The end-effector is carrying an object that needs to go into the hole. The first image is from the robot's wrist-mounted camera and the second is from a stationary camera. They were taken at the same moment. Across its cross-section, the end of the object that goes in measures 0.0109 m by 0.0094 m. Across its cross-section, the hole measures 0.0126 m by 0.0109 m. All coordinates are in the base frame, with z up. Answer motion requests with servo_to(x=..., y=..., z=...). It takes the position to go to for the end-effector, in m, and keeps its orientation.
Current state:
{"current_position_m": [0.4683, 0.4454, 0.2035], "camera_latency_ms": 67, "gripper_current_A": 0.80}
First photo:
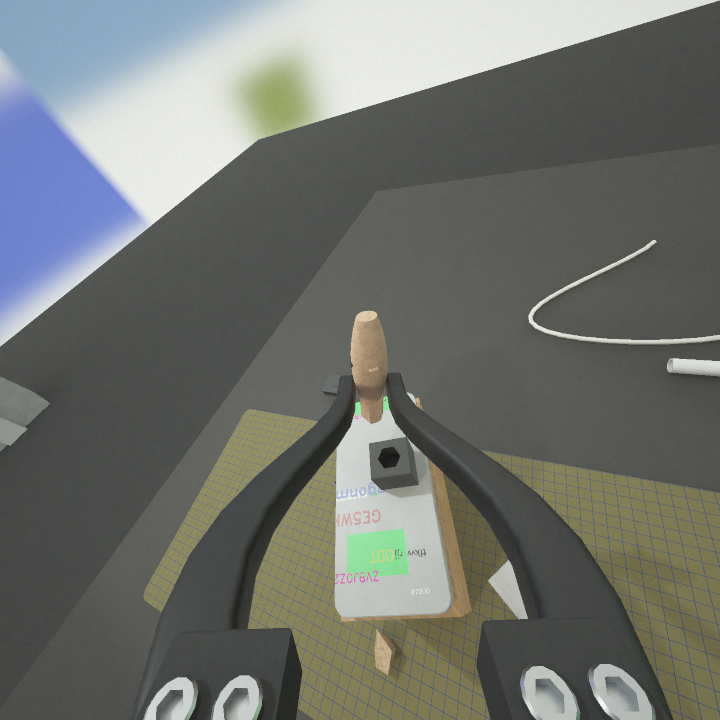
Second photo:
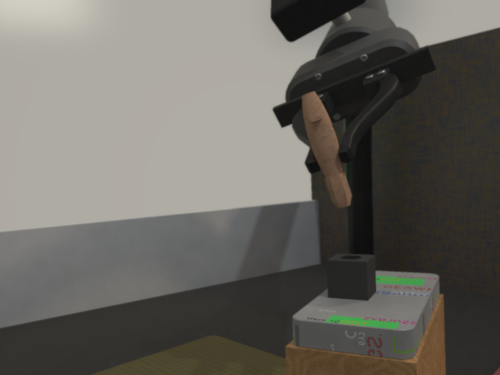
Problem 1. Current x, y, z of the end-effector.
[0.4683, 0.4454, 0.2035]
